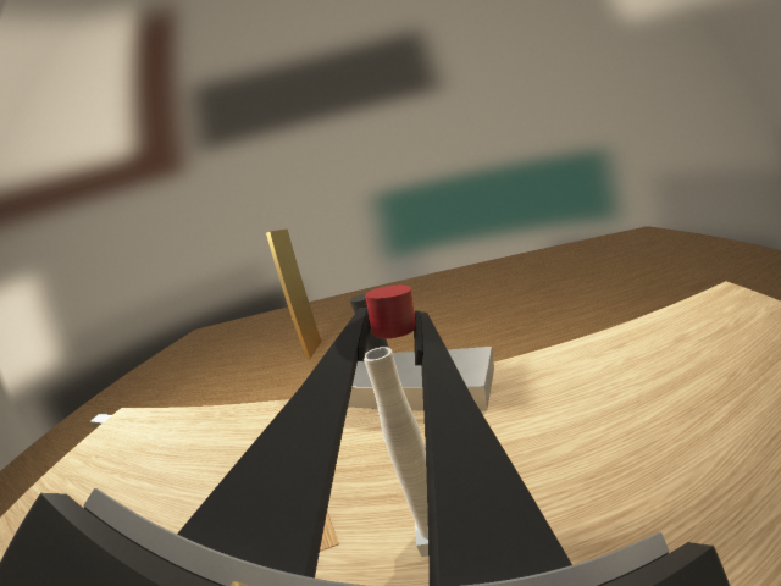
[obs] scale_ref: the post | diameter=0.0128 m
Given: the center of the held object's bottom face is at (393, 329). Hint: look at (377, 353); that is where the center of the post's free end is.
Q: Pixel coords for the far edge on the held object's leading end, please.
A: (391, 322)
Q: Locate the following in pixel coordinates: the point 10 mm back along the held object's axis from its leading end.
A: (390, 305)
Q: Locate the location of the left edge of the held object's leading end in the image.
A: (372, 333)
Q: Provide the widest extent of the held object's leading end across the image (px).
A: 44
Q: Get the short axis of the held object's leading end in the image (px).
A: 16
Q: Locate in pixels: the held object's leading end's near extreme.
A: (397, 338)
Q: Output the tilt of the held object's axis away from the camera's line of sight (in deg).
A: 69
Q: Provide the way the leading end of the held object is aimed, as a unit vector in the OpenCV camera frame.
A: [0.14, 0.96, 0.25]
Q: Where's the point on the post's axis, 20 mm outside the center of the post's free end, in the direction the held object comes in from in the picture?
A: (365, 311)
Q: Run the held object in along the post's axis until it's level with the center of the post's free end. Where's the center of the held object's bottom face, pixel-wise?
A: (400, 356)
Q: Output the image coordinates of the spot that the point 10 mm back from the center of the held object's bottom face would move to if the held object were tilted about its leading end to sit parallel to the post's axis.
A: (387, 306)
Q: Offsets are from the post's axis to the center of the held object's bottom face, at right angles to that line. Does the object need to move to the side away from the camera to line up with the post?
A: Yes
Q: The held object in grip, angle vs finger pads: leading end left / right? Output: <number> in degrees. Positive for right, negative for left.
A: +12
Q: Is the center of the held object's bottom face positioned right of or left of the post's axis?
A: right
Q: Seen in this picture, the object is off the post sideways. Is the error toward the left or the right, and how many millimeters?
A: Toward the right, 9.2 mm
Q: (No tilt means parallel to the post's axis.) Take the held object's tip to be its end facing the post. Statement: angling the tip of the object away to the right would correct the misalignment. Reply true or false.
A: true
